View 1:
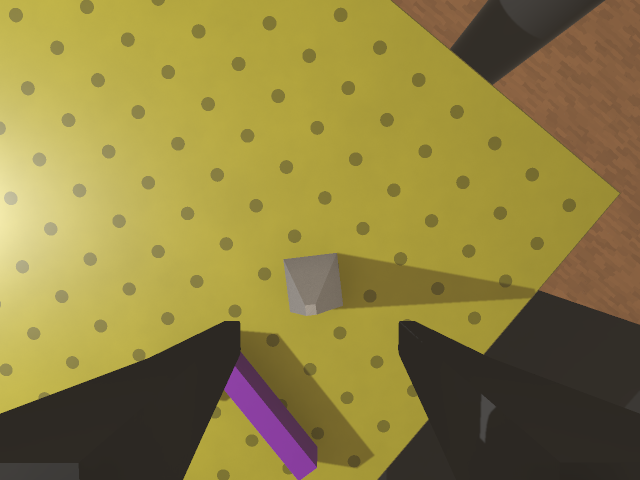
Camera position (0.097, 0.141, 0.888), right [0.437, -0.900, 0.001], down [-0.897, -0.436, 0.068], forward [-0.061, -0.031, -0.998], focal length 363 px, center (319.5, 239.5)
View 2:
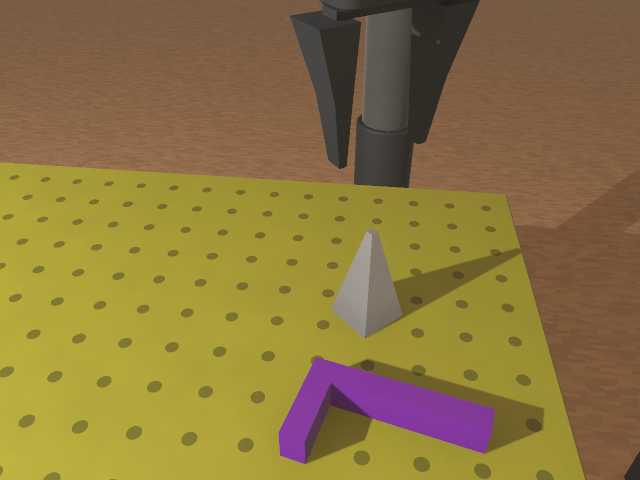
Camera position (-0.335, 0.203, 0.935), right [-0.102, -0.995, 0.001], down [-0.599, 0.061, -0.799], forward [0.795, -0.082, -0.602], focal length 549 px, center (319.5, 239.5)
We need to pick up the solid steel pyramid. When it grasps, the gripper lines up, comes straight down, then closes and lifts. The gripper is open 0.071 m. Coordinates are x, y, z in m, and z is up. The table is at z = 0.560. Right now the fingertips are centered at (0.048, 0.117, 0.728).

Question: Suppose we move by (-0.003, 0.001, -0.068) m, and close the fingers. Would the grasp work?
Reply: No.

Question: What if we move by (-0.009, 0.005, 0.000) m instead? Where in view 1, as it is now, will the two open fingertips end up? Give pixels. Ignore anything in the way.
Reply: (221, 349) and (378, 349)

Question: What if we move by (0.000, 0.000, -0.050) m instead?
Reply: (259, 308) and (379, 308)
